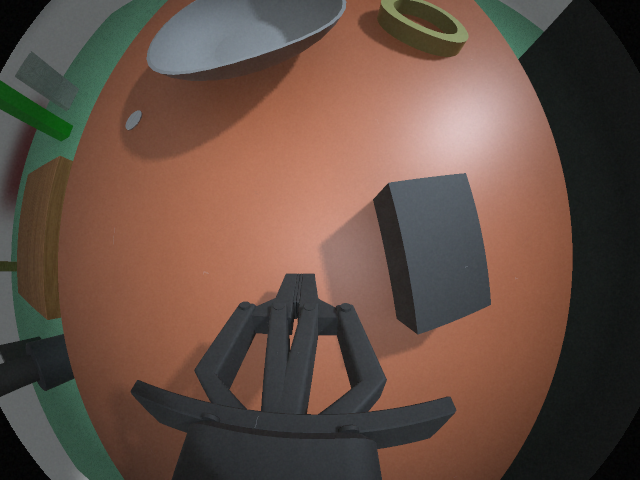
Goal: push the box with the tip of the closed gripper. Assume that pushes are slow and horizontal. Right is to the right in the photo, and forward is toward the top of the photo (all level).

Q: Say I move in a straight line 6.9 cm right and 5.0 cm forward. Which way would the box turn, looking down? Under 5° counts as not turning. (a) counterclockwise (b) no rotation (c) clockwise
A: c
